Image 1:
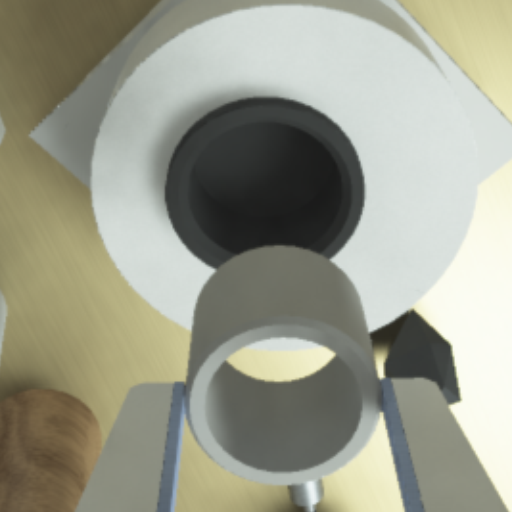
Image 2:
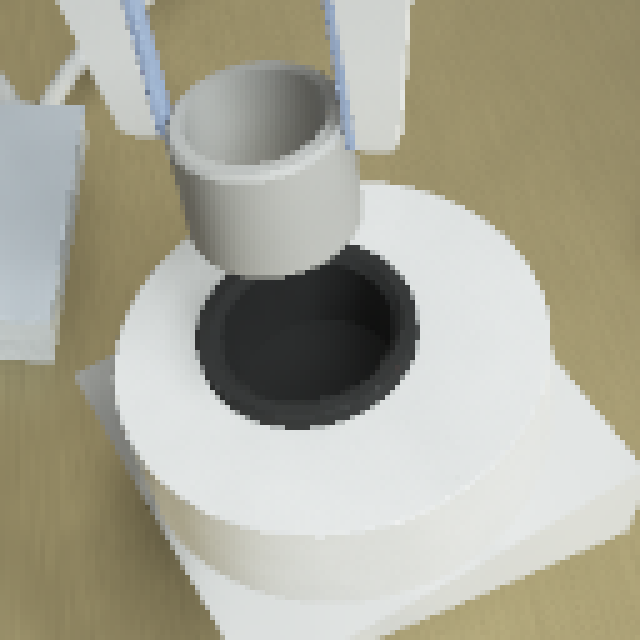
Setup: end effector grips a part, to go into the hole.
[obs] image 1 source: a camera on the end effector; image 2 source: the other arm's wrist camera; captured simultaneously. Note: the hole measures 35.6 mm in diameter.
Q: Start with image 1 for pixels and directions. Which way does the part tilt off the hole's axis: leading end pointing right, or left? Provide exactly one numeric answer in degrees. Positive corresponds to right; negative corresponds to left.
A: 0

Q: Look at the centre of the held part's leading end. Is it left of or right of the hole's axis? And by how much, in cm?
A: Right, 0.14 cm

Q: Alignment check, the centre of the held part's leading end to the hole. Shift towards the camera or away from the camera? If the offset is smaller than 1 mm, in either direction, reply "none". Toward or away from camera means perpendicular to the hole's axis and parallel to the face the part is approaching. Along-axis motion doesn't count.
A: Towards

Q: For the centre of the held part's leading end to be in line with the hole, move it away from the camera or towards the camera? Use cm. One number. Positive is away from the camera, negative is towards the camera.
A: -0.50

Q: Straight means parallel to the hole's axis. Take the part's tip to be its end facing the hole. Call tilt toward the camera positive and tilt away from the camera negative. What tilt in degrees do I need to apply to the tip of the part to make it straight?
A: +4°

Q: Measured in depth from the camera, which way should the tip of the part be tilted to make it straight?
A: Toward the camera
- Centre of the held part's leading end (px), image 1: (278, 322)
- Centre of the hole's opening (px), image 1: (265, 196)
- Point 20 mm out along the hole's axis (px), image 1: (267, 244)
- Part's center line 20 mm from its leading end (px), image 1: (282, 392)
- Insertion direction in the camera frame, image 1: [-0.01, -0.33, 0.94]
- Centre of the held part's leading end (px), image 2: (275, 214)
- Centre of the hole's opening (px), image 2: (305, 323)
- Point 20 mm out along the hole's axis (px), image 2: (290, 260)
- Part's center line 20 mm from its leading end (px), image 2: (258, 131)
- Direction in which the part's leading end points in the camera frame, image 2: [0.20, 0.61, 0.77]
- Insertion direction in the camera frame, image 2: [0.22, 0.55, 0.81]
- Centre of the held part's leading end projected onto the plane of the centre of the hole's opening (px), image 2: (306, 343)
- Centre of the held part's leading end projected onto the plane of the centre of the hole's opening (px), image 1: (272, 215)
